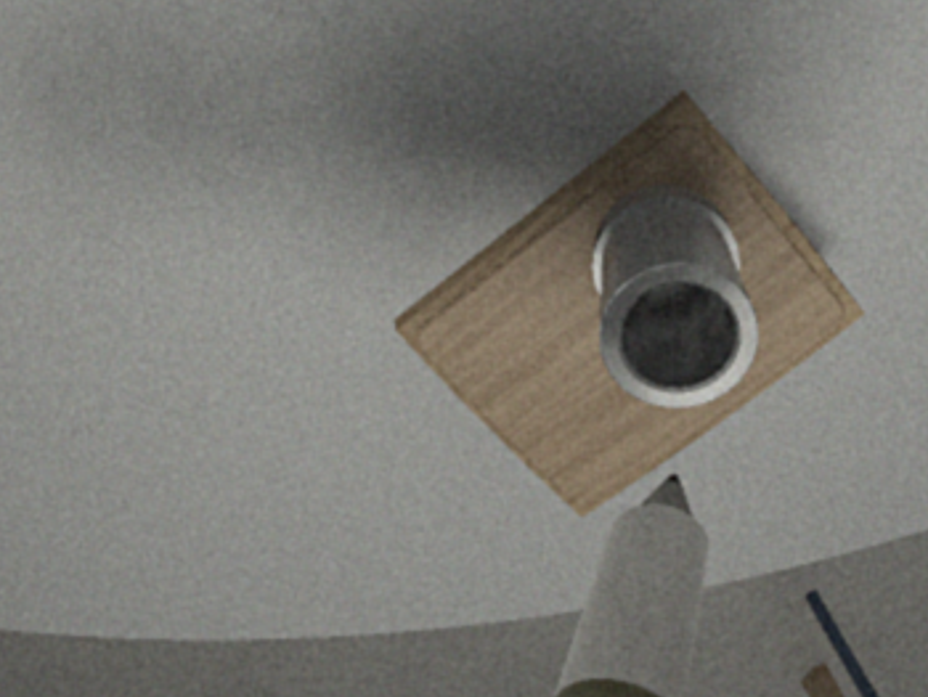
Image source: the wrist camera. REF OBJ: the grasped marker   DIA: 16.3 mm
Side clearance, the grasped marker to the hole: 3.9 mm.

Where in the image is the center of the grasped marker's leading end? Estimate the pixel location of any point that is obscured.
(674, 476)
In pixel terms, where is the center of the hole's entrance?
(679, 338)
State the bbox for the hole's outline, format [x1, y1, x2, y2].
[621, 285, 737, 389]
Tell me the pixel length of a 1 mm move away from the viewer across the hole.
4.3
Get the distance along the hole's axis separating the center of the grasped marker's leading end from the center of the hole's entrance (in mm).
32.2
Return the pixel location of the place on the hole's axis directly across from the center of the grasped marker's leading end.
(692, 412)
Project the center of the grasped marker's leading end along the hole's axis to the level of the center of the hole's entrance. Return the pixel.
(664, 396)
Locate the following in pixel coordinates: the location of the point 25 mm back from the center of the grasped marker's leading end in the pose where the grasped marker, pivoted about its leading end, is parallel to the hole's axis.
(685, 560)
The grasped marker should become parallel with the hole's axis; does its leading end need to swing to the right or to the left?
Left
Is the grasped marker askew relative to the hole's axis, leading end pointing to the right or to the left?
Right
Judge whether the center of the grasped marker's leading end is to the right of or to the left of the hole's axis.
Left
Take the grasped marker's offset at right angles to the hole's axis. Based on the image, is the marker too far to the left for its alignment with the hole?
Yes
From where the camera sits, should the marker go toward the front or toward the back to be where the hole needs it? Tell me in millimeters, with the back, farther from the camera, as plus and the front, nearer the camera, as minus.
-12.9 mm
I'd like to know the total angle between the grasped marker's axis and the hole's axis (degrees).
11
